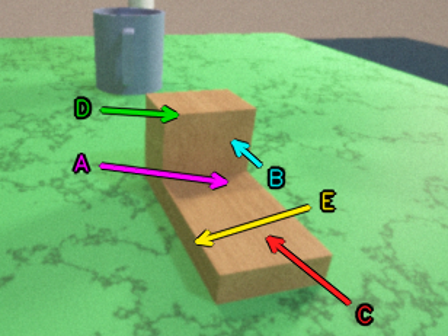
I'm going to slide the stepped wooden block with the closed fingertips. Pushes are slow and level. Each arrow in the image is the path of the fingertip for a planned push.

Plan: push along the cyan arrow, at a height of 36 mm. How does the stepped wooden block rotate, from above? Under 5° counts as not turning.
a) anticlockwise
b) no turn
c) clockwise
a
